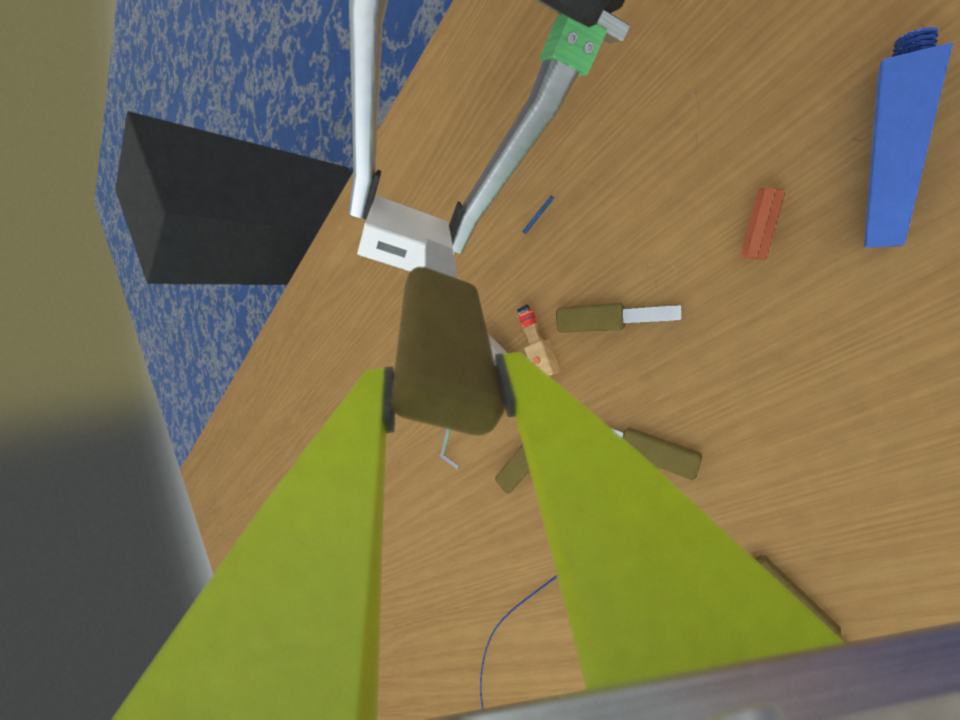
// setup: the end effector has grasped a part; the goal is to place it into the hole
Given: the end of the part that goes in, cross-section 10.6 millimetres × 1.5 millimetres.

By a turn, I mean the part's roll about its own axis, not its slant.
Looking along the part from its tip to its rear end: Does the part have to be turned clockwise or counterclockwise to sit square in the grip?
clockwise
